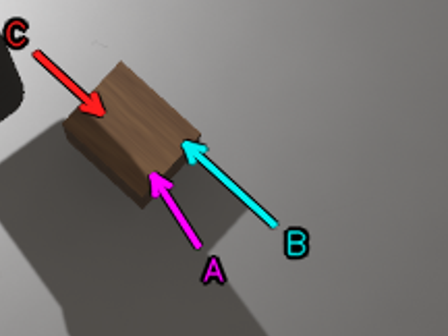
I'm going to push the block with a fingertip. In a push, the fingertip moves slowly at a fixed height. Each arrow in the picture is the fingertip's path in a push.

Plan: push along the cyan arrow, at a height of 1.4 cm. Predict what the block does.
It slides, and turns counterclockwise by about 20° (seen from above).
